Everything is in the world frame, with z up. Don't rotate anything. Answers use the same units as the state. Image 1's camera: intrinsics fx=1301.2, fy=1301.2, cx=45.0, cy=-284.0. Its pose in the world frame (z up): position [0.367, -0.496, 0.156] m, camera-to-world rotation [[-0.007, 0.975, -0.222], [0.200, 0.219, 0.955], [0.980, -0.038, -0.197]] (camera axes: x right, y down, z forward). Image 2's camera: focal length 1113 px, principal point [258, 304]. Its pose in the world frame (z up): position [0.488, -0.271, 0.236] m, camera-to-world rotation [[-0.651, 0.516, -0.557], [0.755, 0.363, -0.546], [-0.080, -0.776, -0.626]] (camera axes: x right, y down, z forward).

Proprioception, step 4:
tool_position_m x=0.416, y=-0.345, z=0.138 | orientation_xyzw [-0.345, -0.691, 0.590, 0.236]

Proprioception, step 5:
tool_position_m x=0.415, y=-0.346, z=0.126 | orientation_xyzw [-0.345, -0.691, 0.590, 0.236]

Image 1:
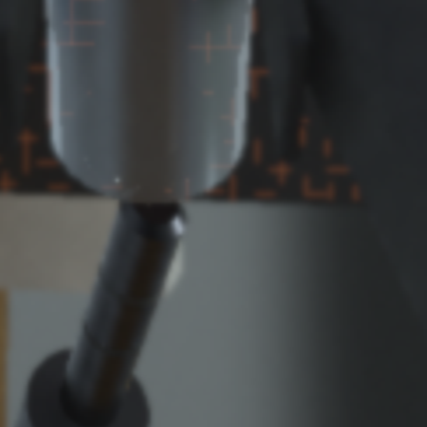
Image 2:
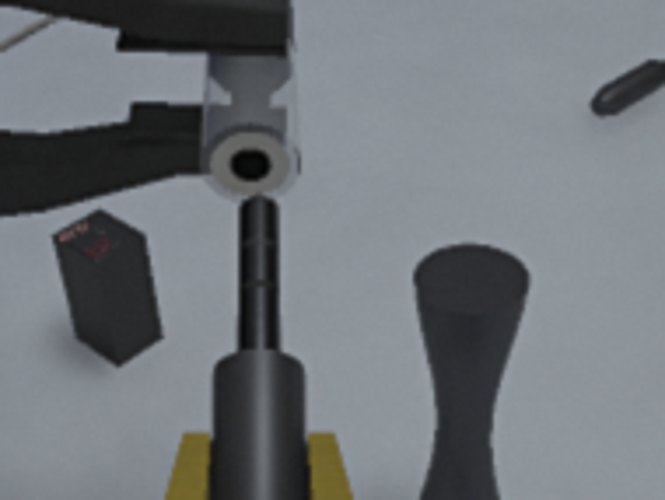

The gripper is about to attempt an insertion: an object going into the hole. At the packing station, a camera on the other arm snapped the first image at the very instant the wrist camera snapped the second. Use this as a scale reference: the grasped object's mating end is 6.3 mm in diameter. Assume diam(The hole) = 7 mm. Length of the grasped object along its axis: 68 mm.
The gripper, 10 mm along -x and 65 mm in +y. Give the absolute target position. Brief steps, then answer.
Now at x=0.415, y=-0.346, z=0.126
Move by x=-0.010, y=0.065, z=0.000
x: 0.415 - 0.010 = 0.405
y: -0.346 + 0.065 = -0.281
z: 0.126 + 0.000 = 0.126
Final answer: x=0.405, y=-0.281, z=0.126
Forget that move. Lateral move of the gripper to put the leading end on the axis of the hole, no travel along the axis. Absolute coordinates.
x=0.416, y=-0.347, z=0.125
